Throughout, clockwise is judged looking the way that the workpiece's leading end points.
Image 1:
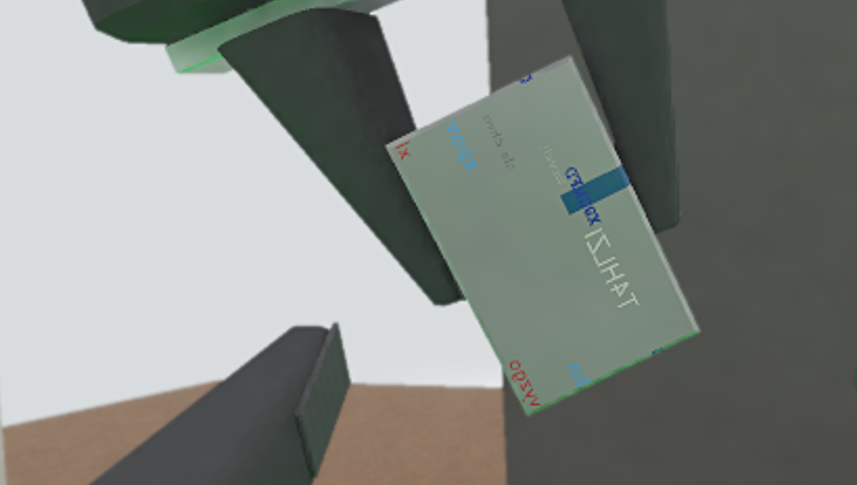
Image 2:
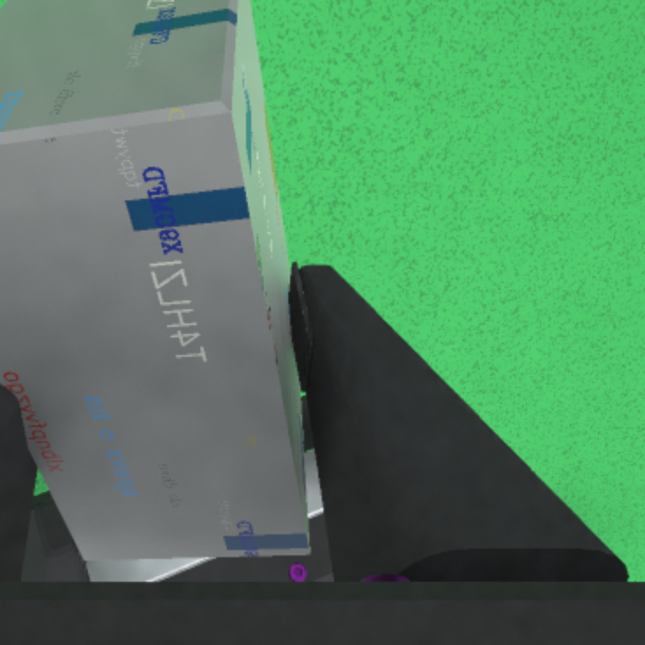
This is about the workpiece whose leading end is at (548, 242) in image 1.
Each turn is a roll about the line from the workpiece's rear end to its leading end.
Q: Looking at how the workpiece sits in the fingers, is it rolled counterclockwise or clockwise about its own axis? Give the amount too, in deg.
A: 5° clockwise
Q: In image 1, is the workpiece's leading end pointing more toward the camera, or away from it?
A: Toward
